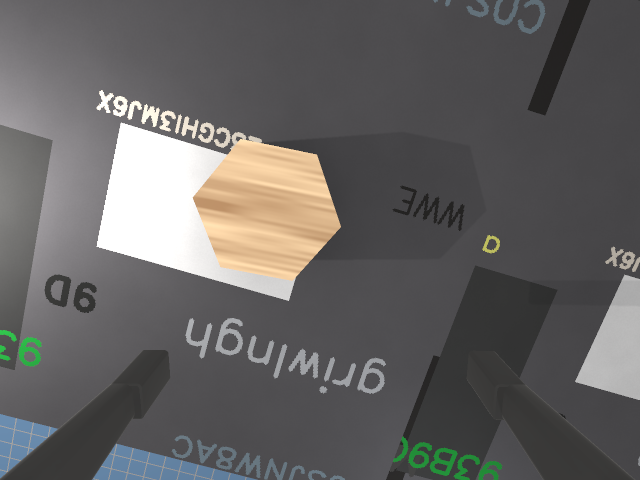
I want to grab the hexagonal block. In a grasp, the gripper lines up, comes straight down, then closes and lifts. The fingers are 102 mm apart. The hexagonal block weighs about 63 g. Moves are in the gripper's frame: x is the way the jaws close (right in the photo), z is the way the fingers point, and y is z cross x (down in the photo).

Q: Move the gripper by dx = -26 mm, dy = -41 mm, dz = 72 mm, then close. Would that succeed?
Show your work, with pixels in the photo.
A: Open fingertips: [164, 216] and [368, 217]
Their height above the table: 11 mm
Way in: clear.
The fingers overlap it by 28 mm from their tips.
Width at the pads: 60 mm
Once gripped, the pads press on it about 10° from head-on.
Weight: about 63 g
Center of mass: [272, 207], 6 mm horizontally from the middle of where it's gripped
The pads can hold that.
Answer: Yes

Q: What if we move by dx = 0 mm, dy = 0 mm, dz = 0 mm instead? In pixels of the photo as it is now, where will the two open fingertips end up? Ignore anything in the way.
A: [169, 364] and [466, 365]

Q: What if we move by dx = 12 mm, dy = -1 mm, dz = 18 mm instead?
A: [217, 339] and [480, 339]

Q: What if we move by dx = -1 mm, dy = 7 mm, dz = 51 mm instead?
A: [207, 325] and [423, 325]
